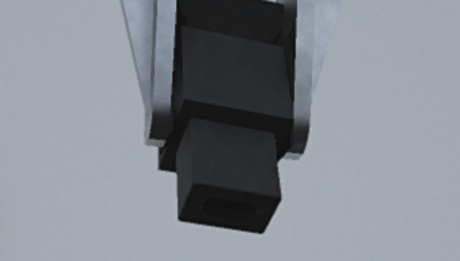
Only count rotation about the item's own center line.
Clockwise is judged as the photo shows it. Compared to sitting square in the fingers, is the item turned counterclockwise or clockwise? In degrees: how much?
clockwise, 6°
